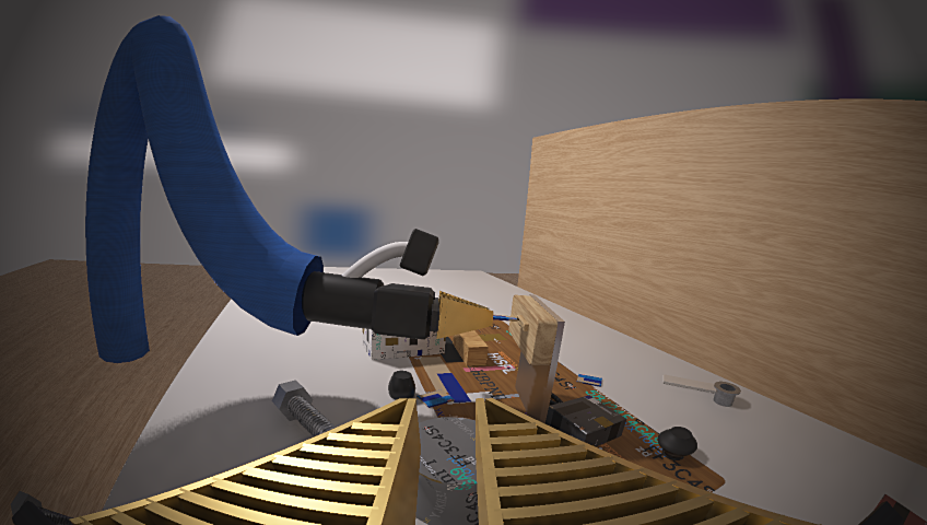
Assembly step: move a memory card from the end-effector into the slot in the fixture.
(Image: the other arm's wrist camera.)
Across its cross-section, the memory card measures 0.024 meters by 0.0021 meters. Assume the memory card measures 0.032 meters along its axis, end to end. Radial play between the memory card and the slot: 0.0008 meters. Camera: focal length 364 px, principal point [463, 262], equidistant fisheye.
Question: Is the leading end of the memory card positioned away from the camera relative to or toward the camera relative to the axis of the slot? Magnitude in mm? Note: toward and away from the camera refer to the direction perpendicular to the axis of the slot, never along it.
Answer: Hard to tell from this view: somewhere between 4.0 mm toward and 12.0 mm away. A closer look or another angle would help.
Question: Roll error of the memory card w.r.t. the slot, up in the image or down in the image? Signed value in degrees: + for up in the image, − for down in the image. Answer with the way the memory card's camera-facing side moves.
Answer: 10
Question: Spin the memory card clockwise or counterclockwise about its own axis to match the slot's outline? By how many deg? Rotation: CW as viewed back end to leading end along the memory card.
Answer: clockwise, 10°
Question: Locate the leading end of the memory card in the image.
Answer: [515, 318]
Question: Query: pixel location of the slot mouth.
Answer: [520, 322]
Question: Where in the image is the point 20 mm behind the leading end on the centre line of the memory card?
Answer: [494, 317]
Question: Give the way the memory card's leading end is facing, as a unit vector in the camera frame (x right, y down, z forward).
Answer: [0.99, 0.11, 0.07]
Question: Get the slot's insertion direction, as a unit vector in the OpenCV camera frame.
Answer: [0.99, 0.08, 0.10]
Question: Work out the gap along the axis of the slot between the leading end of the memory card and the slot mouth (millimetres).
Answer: 4.2 mm
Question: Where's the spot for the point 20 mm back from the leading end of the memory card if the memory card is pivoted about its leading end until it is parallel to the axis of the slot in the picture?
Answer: [494, 317]
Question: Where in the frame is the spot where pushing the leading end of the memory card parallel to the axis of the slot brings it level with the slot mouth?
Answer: [519, 319]
